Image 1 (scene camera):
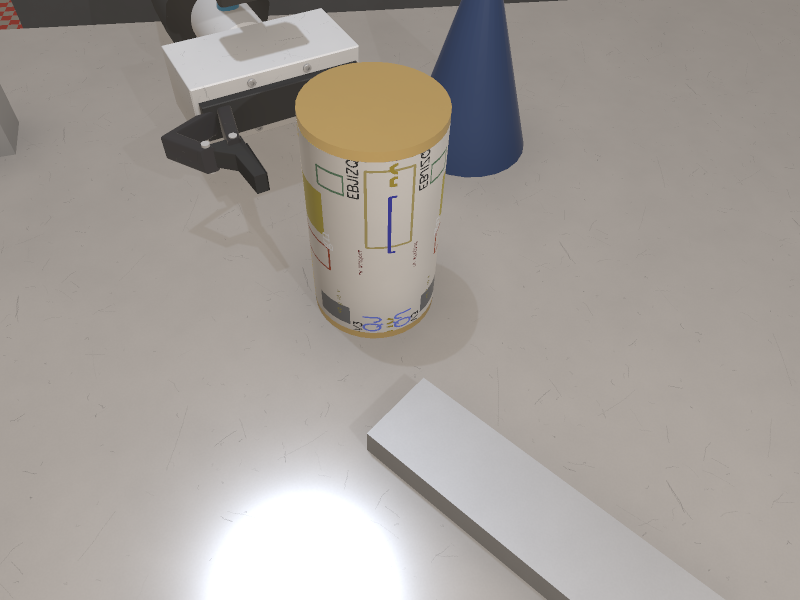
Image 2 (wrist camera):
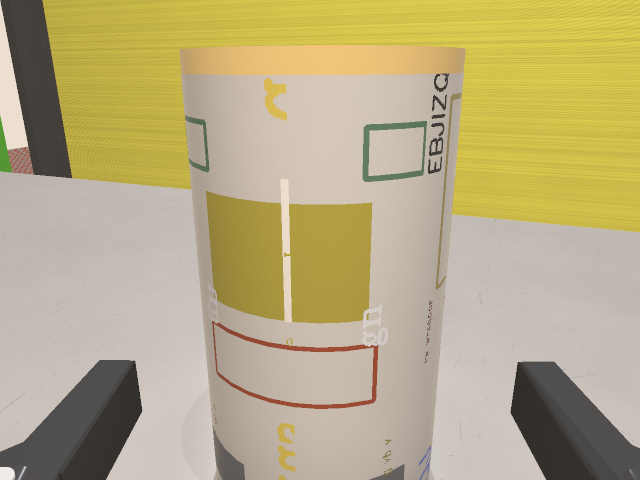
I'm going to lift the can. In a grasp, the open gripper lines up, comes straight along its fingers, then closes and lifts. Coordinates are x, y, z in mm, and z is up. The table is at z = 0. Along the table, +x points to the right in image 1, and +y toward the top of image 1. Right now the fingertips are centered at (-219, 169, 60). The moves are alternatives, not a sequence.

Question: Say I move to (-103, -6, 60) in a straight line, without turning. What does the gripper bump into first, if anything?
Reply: The can

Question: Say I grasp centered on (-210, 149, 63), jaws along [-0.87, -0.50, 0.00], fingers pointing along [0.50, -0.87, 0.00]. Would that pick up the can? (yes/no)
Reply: no

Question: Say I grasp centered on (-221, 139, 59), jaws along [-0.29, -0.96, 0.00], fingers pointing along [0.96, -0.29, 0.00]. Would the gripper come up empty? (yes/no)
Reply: yes

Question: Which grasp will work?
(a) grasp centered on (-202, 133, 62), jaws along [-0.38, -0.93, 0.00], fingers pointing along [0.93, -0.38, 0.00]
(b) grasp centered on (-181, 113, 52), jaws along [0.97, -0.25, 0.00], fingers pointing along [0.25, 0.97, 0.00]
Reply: (a)

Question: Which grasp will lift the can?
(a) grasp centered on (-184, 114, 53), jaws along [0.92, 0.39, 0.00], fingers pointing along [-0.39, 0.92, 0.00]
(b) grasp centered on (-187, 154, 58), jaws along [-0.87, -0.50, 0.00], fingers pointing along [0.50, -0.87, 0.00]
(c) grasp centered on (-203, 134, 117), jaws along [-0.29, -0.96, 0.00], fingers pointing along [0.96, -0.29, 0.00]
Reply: (c)

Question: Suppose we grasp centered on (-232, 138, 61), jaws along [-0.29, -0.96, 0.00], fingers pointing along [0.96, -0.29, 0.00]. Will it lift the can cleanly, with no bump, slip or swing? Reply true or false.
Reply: false

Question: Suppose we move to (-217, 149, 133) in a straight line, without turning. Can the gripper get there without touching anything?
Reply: Yes.

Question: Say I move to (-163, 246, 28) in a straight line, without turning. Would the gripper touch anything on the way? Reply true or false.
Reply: true

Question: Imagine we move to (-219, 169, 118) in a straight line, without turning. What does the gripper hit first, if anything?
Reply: Nothing

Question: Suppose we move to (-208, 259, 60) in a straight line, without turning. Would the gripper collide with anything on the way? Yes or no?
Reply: No
